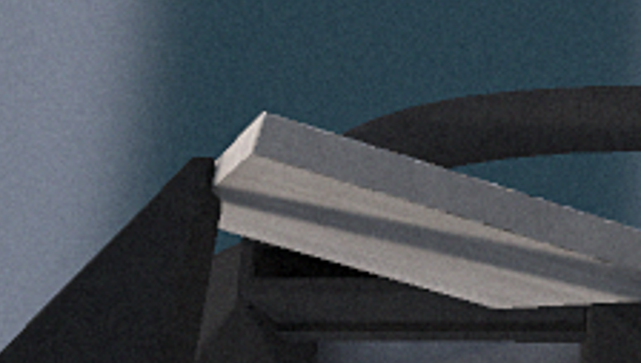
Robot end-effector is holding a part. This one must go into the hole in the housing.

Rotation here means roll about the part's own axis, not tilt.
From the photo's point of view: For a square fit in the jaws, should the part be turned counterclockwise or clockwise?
Counterclockwise
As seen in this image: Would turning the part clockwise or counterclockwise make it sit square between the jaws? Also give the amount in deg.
Counterclockwise, 13.2 deg
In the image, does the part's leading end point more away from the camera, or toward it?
Away
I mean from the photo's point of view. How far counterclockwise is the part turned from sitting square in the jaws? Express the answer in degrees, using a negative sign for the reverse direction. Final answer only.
-13.2
